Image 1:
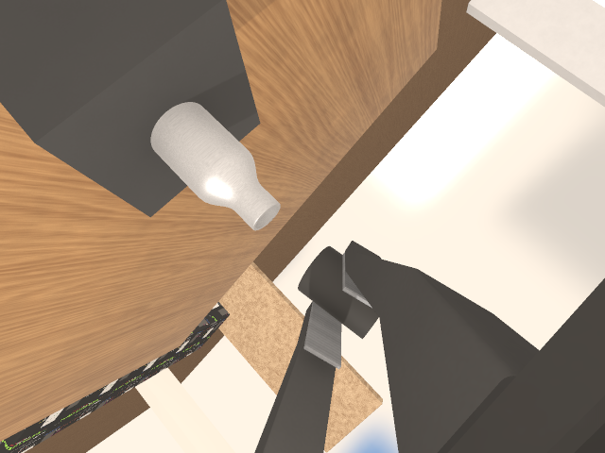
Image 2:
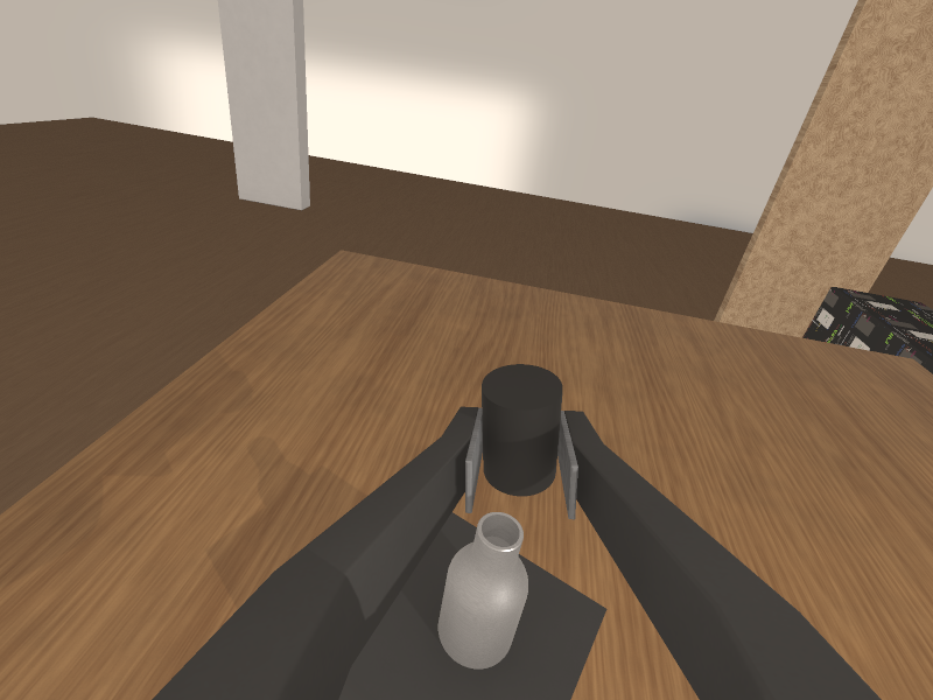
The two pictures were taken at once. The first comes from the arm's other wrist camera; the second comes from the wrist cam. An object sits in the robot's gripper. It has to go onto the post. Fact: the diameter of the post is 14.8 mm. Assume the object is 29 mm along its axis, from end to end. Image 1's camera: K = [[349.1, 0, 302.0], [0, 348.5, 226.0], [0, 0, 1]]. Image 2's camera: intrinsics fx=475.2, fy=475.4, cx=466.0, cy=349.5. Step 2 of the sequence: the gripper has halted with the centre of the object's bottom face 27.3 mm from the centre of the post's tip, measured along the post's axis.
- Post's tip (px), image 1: [267, 217]
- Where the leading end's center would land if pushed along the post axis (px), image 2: [502, 532]
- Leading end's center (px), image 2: [519, 469]
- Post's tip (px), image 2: [500, 530]
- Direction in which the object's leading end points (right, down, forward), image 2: [0.03, 0.86, 0.50]
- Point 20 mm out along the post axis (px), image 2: [512, 485]
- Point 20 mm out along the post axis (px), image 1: [302, 252]
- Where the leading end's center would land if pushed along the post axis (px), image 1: [265, 218]
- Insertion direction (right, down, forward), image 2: [-0.13, 0.85, 0.51]
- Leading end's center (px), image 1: [314, 267]
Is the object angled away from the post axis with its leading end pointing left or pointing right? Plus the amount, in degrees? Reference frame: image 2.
9.4 degrees right
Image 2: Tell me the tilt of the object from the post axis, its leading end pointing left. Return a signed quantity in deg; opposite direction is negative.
-9.4
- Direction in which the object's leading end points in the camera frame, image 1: [-0.79, -0.55, 0.27]
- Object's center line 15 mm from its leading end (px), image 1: [346, 291]
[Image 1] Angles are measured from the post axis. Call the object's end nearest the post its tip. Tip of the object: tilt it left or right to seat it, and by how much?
Right by 8.8°
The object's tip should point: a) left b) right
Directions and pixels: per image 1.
b
